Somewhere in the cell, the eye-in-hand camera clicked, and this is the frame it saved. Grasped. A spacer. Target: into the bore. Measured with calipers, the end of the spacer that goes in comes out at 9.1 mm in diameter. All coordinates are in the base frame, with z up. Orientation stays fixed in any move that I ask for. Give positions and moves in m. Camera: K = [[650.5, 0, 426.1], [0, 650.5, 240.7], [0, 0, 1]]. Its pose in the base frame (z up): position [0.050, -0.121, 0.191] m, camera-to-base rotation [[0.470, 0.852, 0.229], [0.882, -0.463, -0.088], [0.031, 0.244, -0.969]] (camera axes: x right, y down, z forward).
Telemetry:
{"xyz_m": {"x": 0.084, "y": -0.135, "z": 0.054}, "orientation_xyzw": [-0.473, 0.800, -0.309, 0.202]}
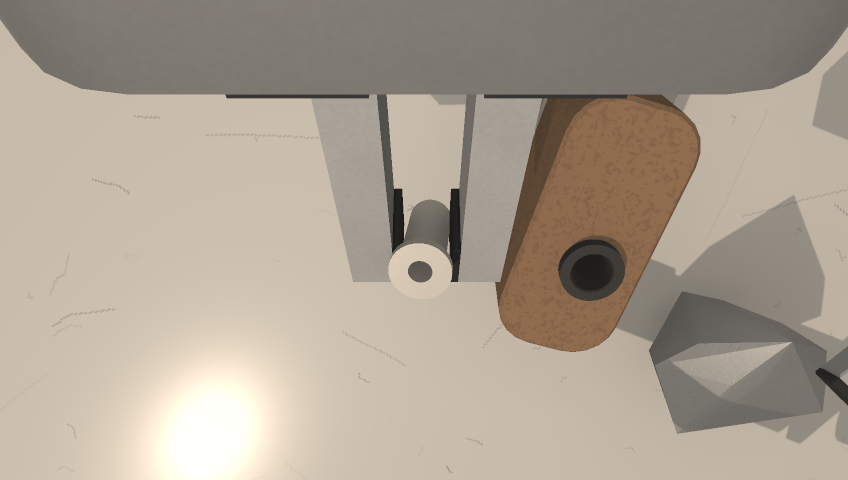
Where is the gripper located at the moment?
{"x": 0.084, "y": -0.135, "z": 0.054}
